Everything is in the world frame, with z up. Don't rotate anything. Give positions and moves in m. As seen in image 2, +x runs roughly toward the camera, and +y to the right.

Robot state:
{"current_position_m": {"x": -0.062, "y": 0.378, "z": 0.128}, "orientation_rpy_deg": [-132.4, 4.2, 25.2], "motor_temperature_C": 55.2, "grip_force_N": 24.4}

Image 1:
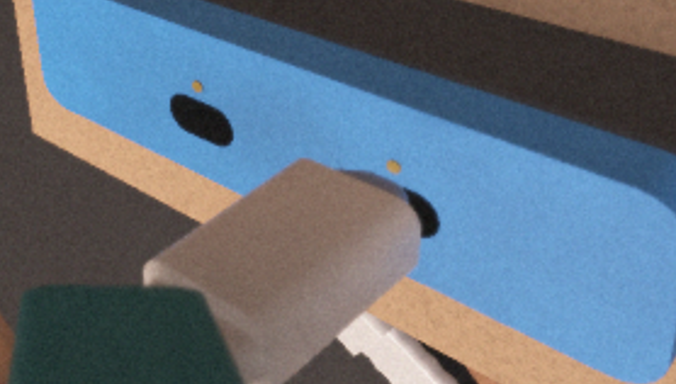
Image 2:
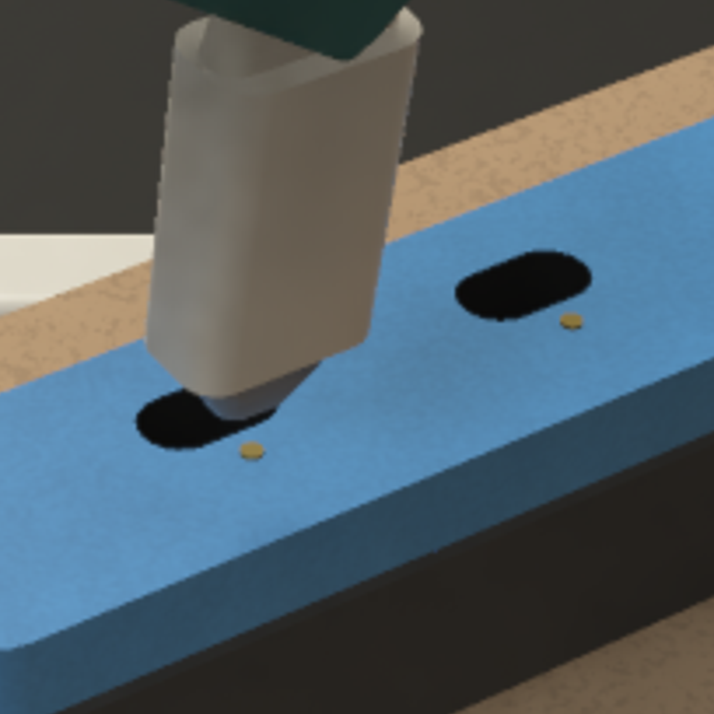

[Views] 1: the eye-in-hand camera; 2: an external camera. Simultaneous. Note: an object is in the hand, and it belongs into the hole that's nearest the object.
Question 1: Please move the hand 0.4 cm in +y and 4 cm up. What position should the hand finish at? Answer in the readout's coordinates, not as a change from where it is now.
{"x": -0.062, "y": 0.382, "z": 0.168}
